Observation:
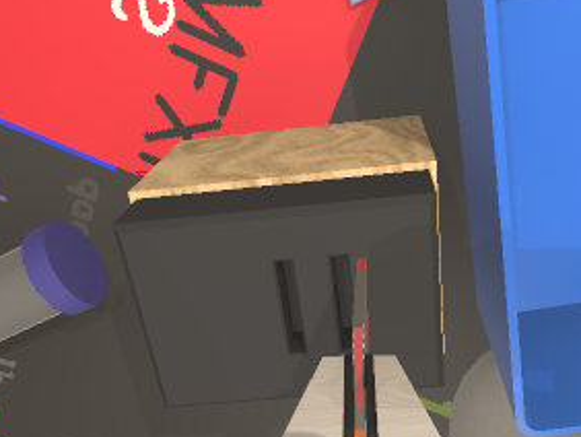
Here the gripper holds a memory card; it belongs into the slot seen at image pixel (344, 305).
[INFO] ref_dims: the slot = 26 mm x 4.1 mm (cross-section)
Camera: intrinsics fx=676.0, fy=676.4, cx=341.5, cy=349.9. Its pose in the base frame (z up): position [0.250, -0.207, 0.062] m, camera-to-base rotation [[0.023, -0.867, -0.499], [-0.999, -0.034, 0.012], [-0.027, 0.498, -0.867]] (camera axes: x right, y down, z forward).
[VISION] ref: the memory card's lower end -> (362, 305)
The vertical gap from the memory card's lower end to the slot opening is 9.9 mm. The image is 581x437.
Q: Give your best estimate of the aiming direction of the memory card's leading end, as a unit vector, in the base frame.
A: [0.03, -0.02, -1.00]
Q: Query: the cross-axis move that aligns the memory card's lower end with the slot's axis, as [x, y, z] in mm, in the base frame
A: [-5.0, 4.5, 0.0]
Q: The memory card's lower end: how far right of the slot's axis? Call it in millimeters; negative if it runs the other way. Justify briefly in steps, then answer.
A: Leading end at (362, 305), slot at (344, 305)
Gap along the axis ≈ 9.9 mm
Pushed straight in, it lands at (362, 287)
Its miss has a component of 18.0 px right
Scale that way ≈ 4.01 px/mm
Offset = 18.0 / 4.01 = 4.5 mm
=> 4.5
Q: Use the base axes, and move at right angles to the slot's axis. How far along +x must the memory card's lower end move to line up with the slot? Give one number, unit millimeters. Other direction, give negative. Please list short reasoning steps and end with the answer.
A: Move right ≈ -4.5 mm, along [0.00, -1.00, 0.00]
Move farther from the camera ≈ 5.0 mm, along [-1.00, 0.00, 0.00]
x: -4.5 × 0.0 + 5.0 × -1.0 = -5.0 mm
=> -5.0
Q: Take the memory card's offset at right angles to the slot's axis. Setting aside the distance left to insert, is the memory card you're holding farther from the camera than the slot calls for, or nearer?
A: Nearer
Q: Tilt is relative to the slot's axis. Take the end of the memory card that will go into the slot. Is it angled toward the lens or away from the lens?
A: Toward the lens
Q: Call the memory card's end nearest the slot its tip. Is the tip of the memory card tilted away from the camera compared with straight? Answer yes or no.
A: no
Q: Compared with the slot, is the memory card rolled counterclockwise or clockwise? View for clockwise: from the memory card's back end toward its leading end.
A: Clockwise
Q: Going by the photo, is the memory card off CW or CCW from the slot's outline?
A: It's off 5° CW.
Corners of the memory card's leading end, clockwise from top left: (357, 257), (366, 257), (367, 348), (359, 348)
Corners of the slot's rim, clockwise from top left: (329, 257), (346, 256), (357, 349), (341, 350)
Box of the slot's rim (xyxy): [329, 256, 357, 350]
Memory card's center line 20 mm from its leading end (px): (360, 349)
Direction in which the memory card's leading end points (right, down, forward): [0.05, -0.52, 0.85]
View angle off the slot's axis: 26°
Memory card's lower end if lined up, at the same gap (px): (343, 323)
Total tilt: 2°
